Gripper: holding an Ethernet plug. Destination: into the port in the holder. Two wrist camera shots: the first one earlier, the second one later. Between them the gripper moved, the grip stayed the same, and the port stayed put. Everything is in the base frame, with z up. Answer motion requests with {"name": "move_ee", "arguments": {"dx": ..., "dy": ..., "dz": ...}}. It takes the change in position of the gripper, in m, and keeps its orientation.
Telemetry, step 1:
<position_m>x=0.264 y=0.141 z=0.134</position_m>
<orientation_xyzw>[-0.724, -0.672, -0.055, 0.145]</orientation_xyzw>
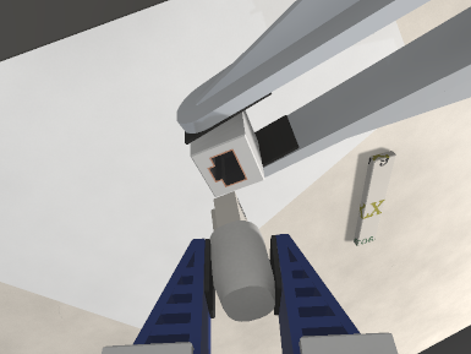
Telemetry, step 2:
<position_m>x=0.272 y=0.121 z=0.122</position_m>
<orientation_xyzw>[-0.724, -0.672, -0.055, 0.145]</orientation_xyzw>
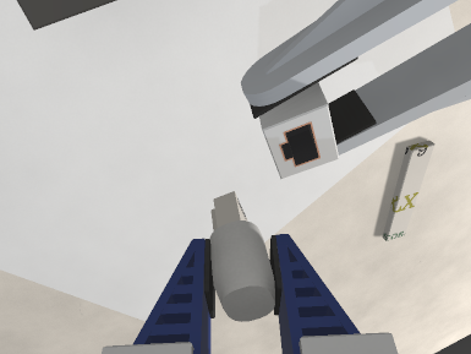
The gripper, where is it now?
x=0.272 y=0.121 z=0.122

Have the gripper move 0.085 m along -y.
{"name": "move_ee", "arguments": {"dx": 0.000, "dy": -0.085, "dz": 0.000}}

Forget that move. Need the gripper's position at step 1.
x=0.264 y=0.141 z=0.134
